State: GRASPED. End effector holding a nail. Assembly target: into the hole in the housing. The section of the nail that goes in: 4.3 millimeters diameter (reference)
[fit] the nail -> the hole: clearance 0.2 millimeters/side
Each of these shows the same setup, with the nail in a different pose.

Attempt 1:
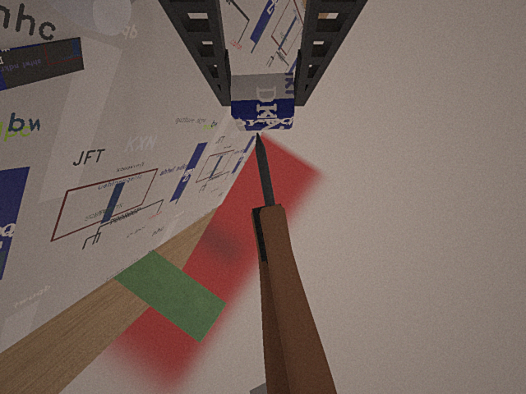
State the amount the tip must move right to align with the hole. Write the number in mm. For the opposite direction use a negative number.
1.3
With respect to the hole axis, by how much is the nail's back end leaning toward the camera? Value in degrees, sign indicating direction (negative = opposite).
-4.6
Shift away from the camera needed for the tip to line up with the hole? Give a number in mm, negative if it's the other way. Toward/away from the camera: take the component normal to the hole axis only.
-1.1
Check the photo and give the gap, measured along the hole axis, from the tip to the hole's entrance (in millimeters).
2.9 mm

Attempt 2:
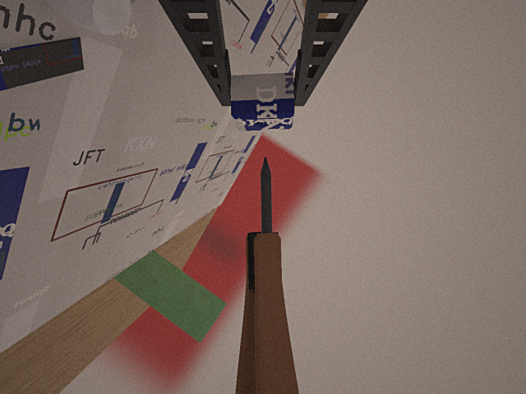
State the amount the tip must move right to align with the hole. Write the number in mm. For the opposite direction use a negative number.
-1.7
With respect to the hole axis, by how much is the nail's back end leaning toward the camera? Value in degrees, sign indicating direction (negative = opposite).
-0.6
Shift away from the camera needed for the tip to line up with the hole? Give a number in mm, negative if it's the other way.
0.1
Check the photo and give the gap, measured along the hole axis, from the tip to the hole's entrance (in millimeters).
12.9 mm

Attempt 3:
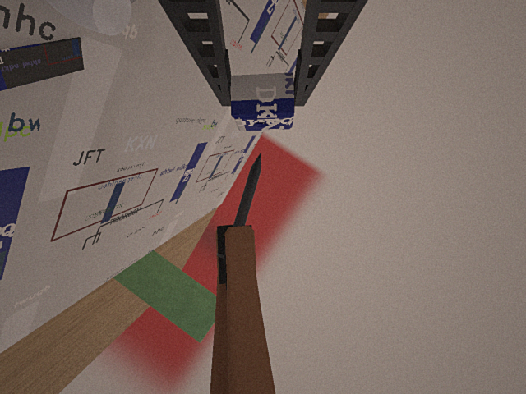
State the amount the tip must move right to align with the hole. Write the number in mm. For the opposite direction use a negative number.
0.2
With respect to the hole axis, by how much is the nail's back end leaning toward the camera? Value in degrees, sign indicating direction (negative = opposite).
6.8
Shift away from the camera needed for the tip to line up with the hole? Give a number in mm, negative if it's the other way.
1.2
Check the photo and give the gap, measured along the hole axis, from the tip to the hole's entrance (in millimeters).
11.9 mm

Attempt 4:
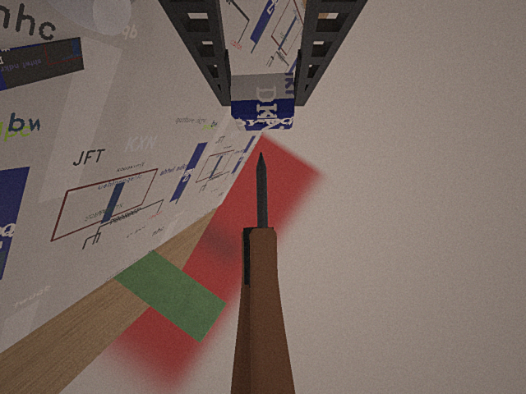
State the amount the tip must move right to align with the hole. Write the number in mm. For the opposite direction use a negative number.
0.0
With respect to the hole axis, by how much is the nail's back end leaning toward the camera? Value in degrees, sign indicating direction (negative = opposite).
0.0
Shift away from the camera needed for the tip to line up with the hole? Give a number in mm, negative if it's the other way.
0.0
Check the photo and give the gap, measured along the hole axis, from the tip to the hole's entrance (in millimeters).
11.0 mm

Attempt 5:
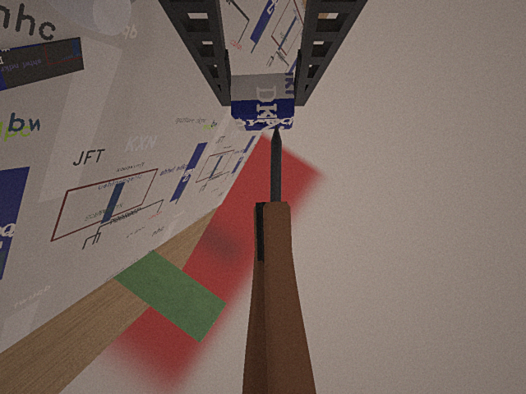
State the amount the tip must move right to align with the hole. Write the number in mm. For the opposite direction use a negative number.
-6.3
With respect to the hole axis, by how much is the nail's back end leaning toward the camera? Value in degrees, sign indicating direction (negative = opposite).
0.3
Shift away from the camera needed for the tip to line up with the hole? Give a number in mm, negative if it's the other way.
3.2
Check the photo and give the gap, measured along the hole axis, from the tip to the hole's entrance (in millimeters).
1.3 mm

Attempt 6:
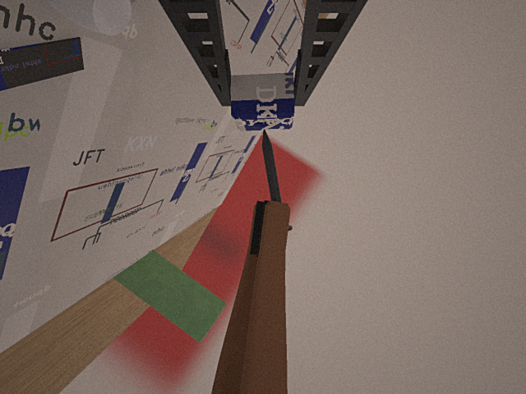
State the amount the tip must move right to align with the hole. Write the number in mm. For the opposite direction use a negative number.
-1.4
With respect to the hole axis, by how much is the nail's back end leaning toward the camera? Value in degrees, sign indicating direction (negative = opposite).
-6.5
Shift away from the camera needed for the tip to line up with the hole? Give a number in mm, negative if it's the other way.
-1.7
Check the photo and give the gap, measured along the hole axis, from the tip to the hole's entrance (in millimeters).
1.5 mm

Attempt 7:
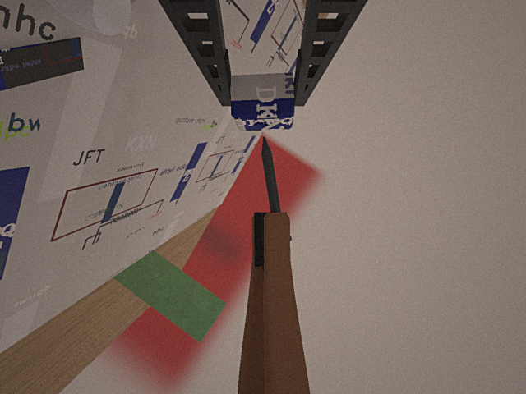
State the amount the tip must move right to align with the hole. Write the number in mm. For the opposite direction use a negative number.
-1.3
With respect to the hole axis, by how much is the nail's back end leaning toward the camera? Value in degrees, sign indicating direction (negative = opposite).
-8.9
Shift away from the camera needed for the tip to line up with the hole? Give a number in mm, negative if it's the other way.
2.6
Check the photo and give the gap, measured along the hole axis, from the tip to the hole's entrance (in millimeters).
5.5 mm

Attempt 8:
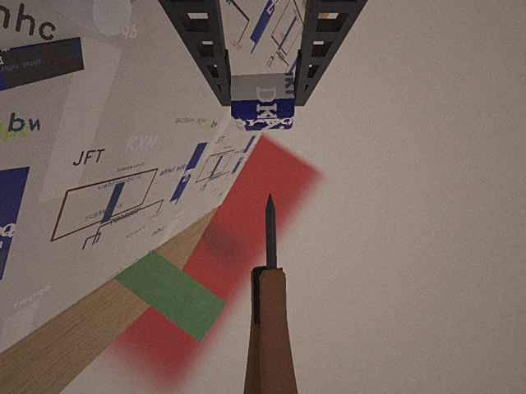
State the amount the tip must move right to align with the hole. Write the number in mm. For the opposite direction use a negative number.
-3.2
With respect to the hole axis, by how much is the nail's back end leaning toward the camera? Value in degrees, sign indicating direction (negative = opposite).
0.0
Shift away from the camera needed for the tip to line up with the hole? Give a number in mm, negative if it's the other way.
-3.1
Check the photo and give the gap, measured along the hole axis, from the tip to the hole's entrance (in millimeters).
27.3 mm
